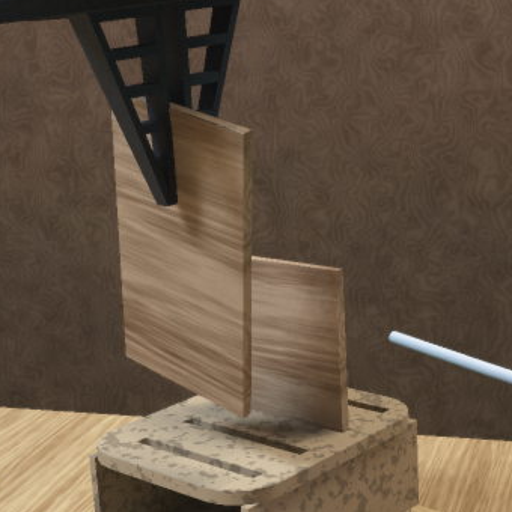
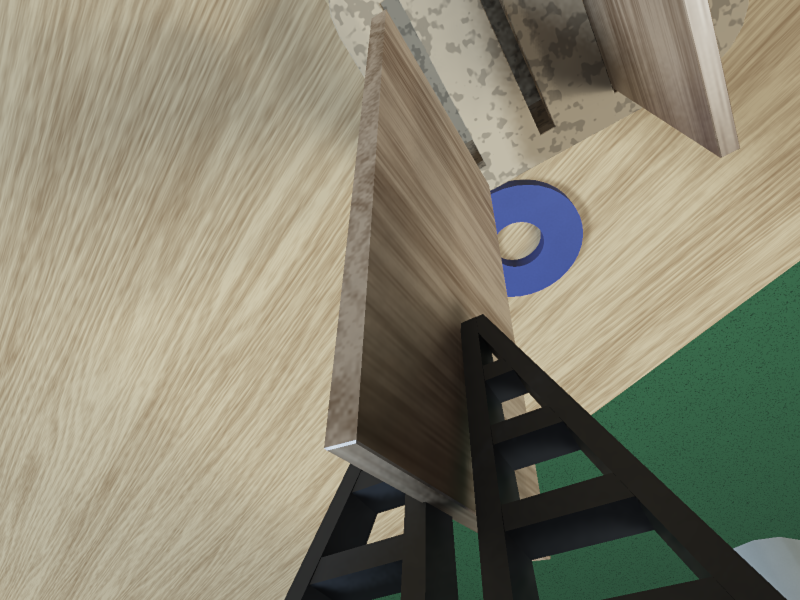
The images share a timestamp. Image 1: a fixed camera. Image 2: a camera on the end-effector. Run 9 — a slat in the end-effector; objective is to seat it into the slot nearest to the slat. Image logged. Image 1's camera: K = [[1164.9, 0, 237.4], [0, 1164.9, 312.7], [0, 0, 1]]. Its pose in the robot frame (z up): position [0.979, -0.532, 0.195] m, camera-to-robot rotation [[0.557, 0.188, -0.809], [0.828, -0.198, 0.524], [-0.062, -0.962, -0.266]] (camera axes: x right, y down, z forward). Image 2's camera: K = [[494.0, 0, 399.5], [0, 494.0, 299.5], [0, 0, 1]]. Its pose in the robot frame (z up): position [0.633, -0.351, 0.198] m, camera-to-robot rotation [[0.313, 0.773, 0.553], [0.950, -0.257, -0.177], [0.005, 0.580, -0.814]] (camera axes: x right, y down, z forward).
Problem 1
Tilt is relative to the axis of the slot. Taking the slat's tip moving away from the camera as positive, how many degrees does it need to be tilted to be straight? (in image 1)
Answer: -15°
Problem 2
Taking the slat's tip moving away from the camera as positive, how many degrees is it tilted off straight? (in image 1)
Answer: 15°
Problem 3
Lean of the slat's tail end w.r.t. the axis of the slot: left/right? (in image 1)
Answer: right
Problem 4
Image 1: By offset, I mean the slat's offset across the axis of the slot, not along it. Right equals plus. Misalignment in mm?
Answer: -2 mm
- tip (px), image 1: x=186, y=384
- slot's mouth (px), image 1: x=197, y=456
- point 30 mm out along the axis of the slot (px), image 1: x=190, y=370
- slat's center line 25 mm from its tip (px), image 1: x=184, y=318
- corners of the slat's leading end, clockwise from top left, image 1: x=126, y=356, x=134, y=352, x=251, y=413, x=243, y=418
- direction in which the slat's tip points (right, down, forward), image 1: [0.00, 0.86, 0.51]
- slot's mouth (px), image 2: x=437, y=91
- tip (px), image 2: x=438, y=113
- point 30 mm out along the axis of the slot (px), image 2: x=446, y=121
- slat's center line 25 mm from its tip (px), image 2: x=443, y=176
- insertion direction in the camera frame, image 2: [-0.01, -0.58, 0.81]
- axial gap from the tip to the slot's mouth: 25 mm
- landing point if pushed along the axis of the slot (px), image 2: x=432, y=89
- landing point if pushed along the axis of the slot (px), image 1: x=191, y=456
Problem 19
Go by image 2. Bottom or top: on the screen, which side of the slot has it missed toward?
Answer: top
